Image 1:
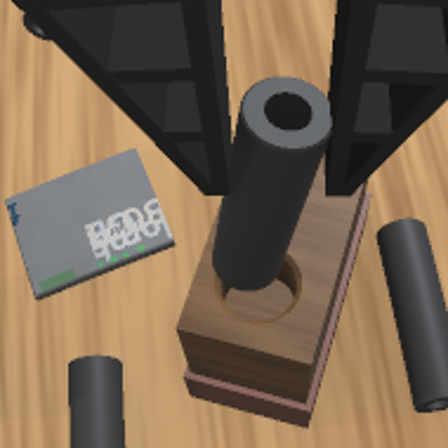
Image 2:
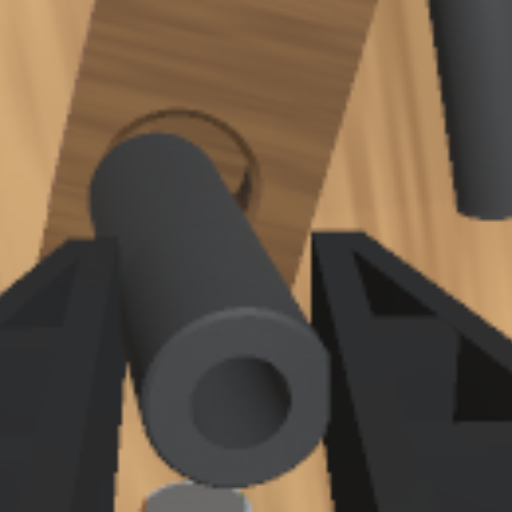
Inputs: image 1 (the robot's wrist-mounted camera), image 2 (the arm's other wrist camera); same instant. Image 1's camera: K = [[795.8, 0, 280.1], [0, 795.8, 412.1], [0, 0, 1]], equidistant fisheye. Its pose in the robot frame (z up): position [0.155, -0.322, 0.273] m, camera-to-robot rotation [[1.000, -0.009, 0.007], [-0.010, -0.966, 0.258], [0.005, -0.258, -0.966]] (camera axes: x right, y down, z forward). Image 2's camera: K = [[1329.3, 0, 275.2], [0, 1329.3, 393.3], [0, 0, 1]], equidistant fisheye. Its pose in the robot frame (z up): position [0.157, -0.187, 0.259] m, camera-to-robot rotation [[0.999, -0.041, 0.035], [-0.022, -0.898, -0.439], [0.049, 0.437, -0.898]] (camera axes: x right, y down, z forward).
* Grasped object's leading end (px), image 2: [155, 197]

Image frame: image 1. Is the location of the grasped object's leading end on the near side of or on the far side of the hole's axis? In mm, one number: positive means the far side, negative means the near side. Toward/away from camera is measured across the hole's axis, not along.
2
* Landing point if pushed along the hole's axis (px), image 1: [247, 276]
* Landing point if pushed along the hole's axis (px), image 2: [157, 176]
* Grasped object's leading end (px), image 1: [246, 259]
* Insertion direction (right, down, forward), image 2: [-0.05, -0.44, 0.90]
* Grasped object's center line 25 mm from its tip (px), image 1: [260, 209]
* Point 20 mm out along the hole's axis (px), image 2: [174, 239]
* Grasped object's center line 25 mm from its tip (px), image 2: [182, 263]
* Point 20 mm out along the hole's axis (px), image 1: [256, 247]
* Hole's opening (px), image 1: [258, 282]
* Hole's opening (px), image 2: [178, 189]

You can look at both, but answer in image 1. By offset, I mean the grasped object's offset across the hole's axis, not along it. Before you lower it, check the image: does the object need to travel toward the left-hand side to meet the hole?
No

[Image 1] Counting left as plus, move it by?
-2 mm

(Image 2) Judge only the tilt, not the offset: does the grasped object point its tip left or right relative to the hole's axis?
Left

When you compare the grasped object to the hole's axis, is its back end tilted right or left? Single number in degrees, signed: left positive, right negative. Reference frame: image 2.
-9
